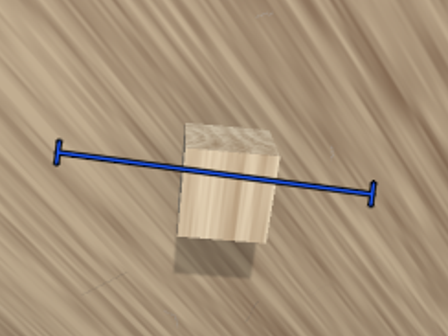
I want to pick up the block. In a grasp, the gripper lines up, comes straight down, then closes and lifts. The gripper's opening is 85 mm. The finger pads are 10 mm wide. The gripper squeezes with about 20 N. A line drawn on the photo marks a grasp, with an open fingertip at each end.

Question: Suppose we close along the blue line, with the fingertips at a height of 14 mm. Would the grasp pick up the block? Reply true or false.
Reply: true
